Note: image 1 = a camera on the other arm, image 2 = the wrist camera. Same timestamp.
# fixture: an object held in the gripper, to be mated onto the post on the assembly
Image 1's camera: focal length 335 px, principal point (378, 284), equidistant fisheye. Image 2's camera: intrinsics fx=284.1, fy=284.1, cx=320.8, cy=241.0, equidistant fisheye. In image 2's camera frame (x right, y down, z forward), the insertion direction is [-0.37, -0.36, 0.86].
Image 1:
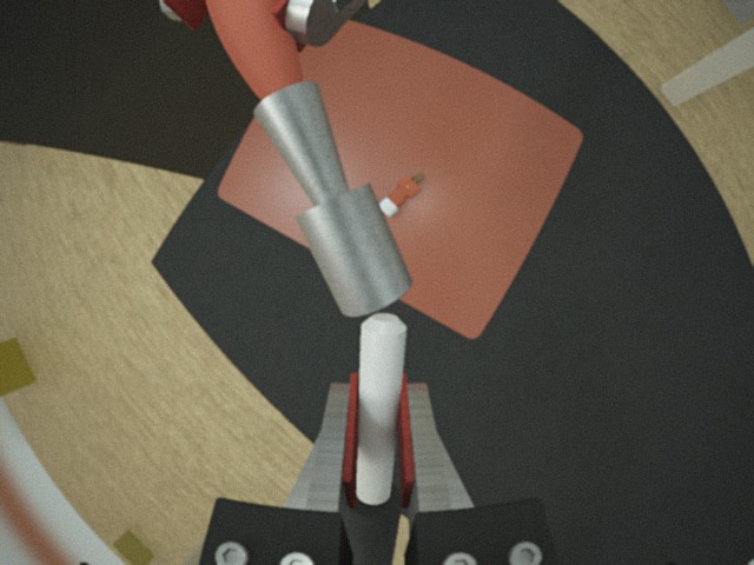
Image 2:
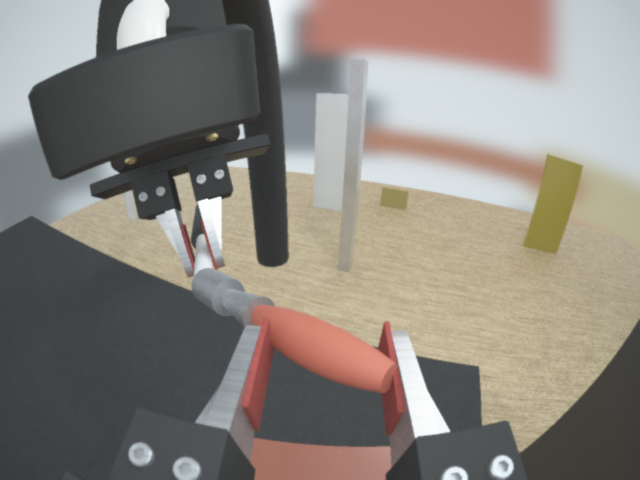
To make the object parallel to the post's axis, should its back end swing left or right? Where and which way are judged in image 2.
Left

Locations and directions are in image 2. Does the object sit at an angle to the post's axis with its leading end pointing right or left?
Left

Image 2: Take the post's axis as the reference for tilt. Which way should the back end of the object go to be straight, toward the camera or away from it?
Away from the camera, by 13°.
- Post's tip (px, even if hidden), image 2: (203, 280)
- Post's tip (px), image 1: (384, 317)
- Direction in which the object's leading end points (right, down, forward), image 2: [-0.73, -0.13, 0.67]
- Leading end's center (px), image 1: (377, 296)

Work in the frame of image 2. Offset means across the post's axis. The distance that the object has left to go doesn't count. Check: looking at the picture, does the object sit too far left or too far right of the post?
Too far right
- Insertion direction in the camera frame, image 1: [-0.05, 0.97, 0.22]
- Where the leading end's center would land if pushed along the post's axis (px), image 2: (206, 279)
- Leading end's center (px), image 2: (206, 284)
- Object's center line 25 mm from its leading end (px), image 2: (239, 303)
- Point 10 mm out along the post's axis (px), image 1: (387, 260)
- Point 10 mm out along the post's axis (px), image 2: (203, 293)
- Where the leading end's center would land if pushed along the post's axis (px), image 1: (376, 317)
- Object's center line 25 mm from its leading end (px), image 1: (314, 161)

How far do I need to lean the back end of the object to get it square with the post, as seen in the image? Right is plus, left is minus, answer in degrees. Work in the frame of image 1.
26°

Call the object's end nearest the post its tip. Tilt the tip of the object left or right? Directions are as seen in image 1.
Left
